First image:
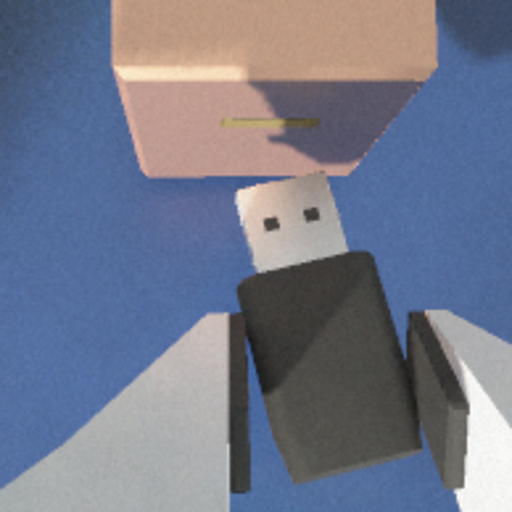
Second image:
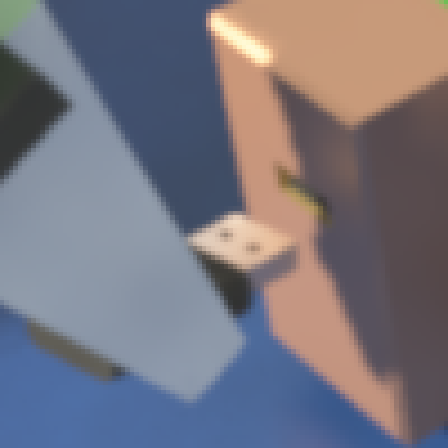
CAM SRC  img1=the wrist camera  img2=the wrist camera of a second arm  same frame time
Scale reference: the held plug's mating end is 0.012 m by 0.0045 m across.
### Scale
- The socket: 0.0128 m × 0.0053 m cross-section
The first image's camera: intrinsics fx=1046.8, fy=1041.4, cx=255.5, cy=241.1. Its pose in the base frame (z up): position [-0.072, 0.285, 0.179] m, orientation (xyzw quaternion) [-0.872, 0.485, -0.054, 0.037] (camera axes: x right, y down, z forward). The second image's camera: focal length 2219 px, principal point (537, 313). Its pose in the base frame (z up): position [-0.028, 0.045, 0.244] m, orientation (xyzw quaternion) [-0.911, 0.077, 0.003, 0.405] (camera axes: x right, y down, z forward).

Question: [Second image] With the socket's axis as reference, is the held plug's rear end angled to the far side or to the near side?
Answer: Near side
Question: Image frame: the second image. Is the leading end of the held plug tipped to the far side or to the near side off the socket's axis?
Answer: Far side
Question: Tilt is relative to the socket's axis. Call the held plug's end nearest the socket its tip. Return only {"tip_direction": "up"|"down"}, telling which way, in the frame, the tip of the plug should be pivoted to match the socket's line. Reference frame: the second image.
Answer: {"tip_direction": "up"}
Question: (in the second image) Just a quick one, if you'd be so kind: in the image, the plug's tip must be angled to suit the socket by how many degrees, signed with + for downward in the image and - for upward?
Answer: -2°
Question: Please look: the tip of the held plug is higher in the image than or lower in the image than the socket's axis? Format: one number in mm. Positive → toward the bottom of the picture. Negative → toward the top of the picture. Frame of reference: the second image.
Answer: 3.2
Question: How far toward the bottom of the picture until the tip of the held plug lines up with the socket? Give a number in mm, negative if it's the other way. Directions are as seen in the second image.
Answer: -3.2
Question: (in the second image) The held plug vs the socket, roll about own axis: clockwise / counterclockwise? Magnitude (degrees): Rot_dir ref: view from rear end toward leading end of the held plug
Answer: Counterclockwise, 2°
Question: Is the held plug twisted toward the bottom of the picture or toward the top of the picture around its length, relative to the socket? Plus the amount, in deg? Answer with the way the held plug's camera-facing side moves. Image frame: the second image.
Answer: Up, 2°
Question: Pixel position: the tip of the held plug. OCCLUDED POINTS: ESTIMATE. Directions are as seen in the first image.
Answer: (280, 186)
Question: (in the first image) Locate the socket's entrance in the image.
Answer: (269, 123)
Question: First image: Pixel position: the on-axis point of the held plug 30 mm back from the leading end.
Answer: (341, 406)
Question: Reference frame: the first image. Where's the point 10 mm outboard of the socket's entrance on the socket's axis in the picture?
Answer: (271, 199)
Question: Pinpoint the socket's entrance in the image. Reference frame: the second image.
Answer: (302, 194)
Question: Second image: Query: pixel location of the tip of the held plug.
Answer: (267, 240)
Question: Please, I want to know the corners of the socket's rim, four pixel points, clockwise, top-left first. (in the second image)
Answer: (274, 160), (327, 200), (332, 229), (279, 189)
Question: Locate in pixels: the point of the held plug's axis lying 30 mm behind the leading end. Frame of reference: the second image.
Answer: (111, 322)
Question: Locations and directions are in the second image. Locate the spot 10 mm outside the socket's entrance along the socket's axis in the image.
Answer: (245, 226)
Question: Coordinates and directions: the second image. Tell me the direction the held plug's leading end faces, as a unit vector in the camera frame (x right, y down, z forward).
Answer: [0.60, -0.38, 0.70]
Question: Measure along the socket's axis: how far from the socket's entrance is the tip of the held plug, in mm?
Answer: 7.7 mm
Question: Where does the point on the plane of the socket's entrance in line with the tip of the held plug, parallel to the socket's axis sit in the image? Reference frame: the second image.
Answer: (311, 215)
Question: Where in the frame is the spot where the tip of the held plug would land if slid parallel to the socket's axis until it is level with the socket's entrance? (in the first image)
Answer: (279, 128)
